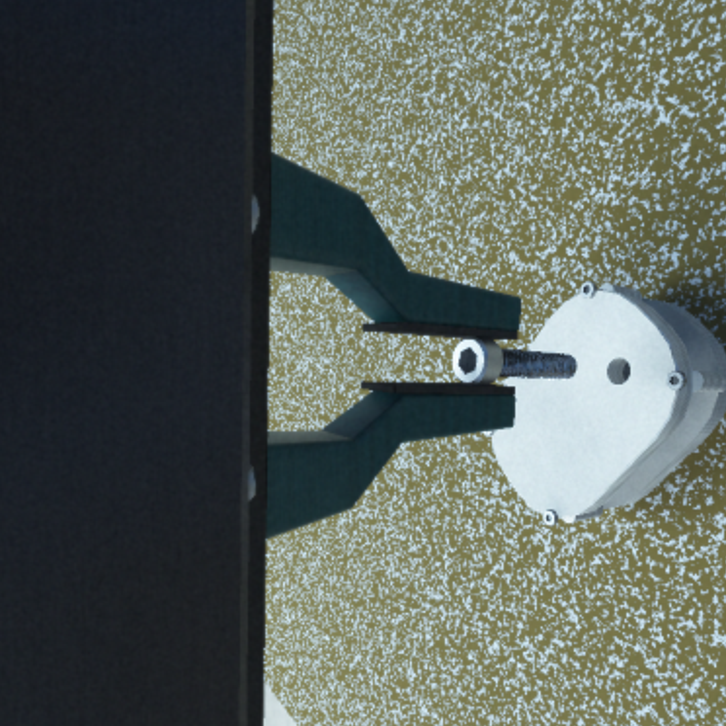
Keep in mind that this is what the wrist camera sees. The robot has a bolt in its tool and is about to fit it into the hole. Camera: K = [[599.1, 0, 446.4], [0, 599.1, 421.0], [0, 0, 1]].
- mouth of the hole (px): [618, 371]
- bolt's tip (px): [566, 366]
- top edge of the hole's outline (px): [619, 357]
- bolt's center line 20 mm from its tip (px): [511, 363]
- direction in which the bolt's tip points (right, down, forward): [0.71, -0.03, 0.71]
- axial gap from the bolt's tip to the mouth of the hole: 15.5 mm
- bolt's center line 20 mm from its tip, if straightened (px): [505, 363]
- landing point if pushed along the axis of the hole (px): [606, 369]
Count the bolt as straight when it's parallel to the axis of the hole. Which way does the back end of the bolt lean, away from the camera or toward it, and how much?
Toward the camera, 4 degrees.
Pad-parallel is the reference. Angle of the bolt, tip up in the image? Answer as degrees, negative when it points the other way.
-1
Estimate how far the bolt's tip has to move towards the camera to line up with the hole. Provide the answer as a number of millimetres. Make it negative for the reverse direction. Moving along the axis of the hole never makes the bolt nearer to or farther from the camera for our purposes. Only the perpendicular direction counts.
3.4
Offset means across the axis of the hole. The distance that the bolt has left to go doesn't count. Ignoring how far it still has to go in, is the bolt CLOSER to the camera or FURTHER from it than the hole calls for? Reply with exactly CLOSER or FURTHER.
FURTHER
